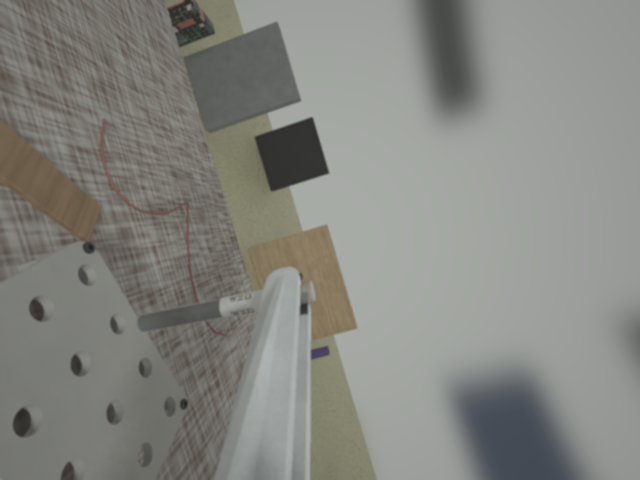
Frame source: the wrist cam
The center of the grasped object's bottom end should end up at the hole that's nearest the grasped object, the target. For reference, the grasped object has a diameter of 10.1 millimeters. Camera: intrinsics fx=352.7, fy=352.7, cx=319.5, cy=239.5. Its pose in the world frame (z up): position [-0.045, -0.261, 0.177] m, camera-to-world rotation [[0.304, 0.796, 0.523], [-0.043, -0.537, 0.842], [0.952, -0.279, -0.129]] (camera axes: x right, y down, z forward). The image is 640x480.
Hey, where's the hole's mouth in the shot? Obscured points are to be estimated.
x=118, y=324
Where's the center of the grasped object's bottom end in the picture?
x=140, y=323
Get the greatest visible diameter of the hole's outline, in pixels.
21 px
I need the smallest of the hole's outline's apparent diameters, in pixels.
15 px
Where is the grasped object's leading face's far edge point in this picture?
x=146, y=322
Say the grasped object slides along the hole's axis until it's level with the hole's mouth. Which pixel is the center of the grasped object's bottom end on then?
x=122, y=328
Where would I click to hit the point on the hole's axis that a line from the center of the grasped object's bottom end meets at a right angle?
x=136, y=318
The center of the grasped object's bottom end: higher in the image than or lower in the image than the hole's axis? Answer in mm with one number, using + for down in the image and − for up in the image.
3
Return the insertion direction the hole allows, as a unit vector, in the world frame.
[0.00, 0.00, -1.00]
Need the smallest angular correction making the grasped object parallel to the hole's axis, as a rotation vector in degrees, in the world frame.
[-2, -4, 0]
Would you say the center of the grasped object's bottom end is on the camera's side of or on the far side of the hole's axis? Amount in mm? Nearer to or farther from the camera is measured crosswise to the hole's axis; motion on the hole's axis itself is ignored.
far side, 2 mm
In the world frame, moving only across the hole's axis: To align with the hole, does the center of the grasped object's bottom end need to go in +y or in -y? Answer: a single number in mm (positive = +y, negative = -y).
0
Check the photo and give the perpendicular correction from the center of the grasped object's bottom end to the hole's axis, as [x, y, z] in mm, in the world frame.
[-3.8, 0.0, 0.0]
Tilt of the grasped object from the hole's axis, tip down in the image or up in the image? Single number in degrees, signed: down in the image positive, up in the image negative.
-4
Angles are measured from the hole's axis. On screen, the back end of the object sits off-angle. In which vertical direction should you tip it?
Up
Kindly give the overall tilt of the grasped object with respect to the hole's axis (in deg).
4°
